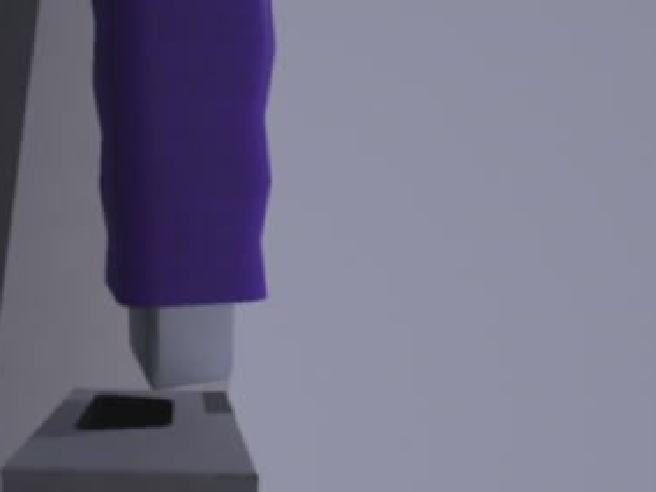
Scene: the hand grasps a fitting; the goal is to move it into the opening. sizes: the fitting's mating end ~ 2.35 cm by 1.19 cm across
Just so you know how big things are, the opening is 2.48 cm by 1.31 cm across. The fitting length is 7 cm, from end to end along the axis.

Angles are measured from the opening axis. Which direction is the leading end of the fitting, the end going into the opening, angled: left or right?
right
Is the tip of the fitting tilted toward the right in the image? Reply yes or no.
yes
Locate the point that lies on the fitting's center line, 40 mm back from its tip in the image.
[172, 43]
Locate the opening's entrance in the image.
[129, 410]
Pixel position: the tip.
[179, 364]
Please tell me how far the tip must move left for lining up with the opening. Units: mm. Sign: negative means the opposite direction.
7.2
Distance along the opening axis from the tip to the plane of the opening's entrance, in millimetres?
7.1 mm
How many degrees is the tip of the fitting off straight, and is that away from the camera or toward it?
7°, away from the camera
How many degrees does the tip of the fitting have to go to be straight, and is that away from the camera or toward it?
7°, toward the camera
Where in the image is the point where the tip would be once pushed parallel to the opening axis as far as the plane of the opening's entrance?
[177, 412]
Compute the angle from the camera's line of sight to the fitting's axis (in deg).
75°
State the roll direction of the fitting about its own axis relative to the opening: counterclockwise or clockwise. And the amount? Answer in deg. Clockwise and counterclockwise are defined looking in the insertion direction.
counterclockwise, 11°
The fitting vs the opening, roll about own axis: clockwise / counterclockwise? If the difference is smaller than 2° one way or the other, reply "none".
counterclockwise
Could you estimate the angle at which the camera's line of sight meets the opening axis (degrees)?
77°
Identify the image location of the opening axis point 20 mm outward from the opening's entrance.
[129, 271]
